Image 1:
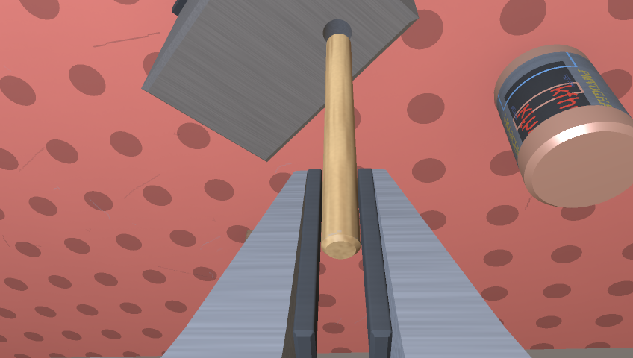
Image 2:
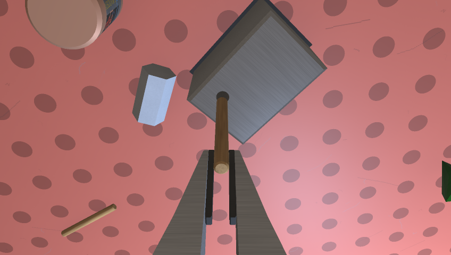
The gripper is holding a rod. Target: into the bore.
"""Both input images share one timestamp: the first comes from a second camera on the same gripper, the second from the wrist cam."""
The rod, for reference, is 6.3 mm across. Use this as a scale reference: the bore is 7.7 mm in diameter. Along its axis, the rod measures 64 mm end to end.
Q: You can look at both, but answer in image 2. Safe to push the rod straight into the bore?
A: Yes. It's lined up and straight, so slide it straight in.
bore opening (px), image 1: (337, 33)
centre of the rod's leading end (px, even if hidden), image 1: (338, 43)
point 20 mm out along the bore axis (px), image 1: (337, 74)
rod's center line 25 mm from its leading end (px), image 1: (339, 101)
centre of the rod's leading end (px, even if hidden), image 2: (222, 101)
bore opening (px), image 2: (222, 97)
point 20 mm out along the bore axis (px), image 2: (222, 112)
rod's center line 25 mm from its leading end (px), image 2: (221, 122)
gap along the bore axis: 0.6 cm
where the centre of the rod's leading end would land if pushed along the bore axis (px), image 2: (222, 97)
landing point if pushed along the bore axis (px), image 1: (338, 32)
